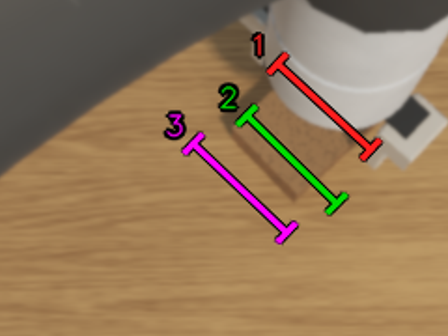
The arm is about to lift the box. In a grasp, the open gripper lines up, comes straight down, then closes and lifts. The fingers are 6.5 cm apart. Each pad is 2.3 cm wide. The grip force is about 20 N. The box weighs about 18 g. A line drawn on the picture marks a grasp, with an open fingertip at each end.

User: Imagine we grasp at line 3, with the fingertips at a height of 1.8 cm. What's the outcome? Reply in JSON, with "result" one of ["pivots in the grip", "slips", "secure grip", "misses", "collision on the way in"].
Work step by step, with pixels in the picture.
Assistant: Open fingertips: (193, 143) and (286, 232)
Way in: clear.
Between the pads: nothing. They close 0.5 cm to the side of it.
Answer: {"result": "misses"}
